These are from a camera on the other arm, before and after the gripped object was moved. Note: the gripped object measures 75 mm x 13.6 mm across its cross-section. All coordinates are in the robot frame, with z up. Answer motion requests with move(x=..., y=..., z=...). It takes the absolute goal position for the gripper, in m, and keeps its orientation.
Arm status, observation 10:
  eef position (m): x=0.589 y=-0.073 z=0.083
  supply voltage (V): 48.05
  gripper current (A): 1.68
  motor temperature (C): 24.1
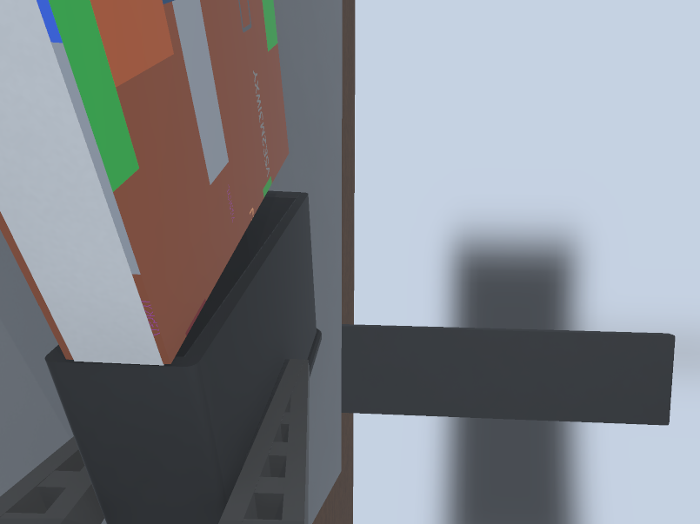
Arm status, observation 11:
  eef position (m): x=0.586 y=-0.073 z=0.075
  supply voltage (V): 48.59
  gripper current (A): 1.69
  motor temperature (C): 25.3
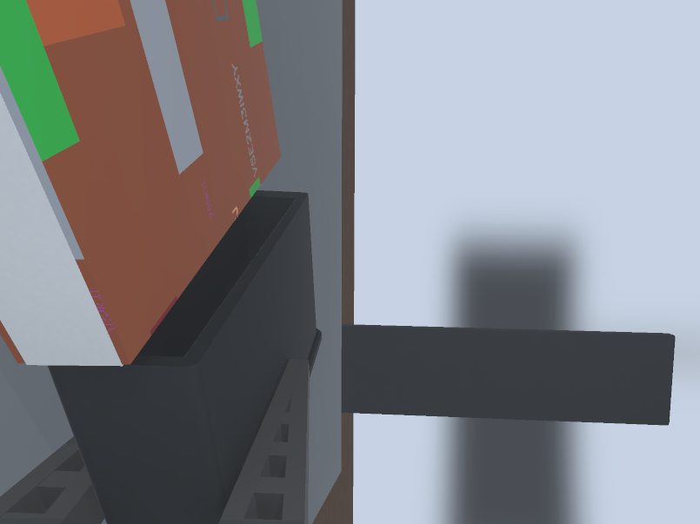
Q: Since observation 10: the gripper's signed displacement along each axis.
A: x=-0.003 y=0.000 z=-0.008
